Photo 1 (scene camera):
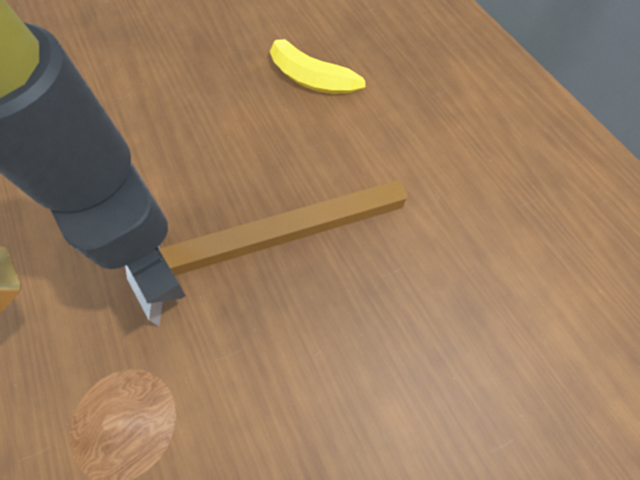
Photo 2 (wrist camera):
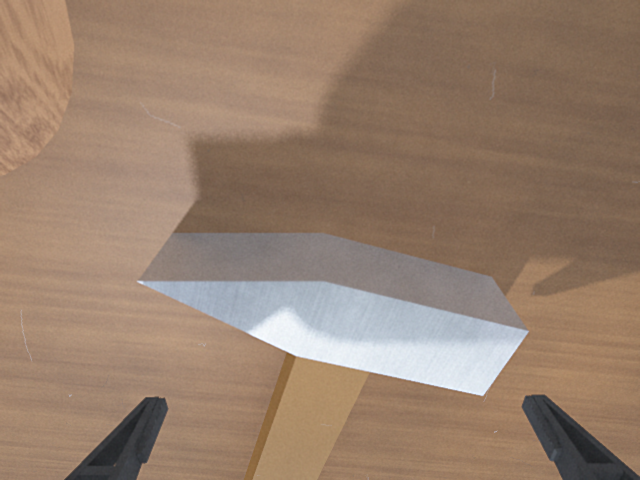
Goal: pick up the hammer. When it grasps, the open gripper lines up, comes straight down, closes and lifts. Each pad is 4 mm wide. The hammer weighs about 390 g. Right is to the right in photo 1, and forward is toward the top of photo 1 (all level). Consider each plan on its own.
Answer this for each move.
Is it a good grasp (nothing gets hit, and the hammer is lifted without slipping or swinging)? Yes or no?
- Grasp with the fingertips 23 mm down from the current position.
Yes
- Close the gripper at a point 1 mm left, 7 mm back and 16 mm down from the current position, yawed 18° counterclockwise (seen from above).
No
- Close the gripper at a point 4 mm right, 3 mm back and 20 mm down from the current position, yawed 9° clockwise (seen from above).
Yes
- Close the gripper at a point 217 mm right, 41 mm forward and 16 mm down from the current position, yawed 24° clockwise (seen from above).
No
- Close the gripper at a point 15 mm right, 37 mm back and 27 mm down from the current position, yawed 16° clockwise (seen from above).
No
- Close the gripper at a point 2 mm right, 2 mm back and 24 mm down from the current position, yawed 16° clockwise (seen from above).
Yes
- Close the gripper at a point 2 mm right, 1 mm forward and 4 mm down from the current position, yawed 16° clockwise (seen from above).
No
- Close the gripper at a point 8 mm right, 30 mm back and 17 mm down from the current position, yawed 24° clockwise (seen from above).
Yes
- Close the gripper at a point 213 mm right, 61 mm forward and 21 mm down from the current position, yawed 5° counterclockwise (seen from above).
No
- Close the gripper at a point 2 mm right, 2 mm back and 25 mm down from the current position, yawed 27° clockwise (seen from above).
Yes
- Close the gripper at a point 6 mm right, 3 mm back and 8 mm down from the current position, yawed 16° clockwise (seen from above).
No
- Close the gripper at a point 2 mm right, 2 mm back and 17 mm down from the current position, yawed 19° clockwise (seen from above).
Yes
